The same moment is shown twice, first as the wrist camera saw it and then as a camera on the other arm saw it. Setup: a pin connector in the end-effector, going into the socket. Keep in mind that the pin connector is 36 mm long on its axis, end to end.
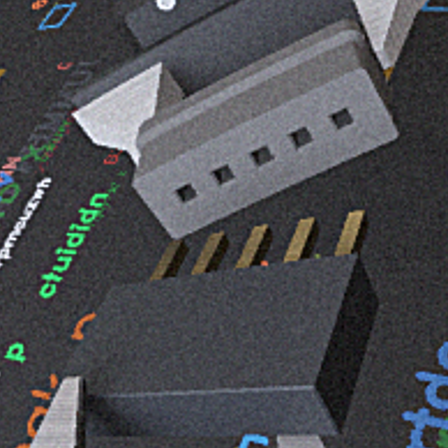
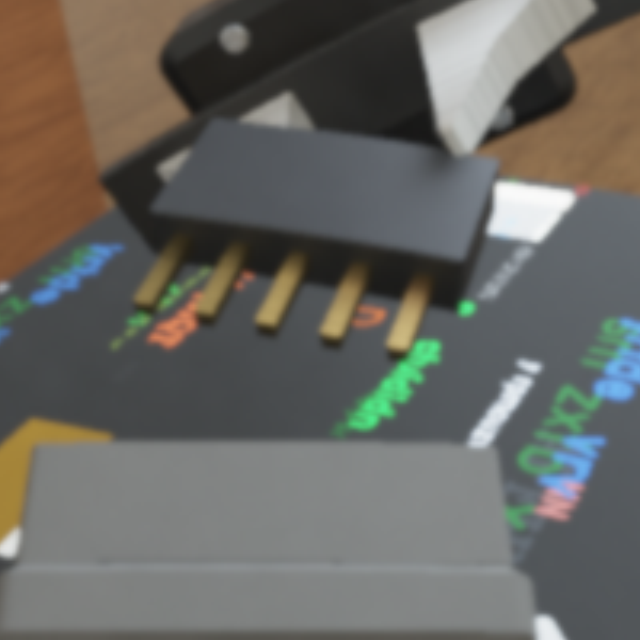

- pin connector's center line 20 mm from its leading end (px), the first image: (222,323)
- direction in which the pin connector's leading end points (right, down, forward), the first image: [0.32, -0.78, 0.54]
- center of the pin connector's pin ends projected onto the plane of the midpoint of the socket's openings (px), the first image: (263,158)
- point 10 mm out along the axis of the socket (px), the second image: (264,416)

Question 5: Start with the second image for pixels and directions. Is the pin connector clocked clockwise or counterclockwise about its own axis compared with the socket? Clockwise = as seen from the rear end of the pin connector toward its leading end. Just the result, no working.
clockwise
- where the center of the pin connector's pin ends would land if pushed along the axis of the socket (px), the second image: (264,489)

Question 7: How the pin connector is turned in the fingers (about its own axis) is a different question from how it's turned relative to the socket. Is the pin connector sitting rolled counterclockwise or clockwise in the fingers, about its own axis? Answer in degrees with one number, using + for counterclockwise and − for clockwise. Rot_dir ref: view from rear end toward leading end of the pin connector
30

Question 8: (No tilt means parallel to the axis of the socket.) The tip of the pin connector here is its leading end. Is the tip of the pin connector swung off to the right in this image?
No.

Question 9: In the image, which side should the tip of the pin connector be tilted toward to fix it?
Right
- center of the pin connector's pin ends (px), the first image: (264,231)
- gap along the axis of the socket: 24.0 mm
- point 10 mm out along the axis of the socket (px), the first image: (263,184)
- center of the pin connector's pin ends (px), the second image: (266,329)
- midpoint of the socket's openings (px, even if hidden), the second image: (263,487)
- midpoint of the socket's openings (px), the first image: (262,157)

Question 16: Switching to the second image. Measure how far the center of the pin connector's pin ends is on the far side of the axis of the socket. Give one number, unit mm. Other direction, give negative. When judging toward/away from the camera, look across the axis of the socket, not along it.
0.3

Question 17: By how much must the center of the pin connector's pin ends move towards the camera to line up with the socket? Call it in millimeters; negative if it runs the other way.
0.3
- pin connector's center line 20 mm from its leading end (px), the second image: (317,228)
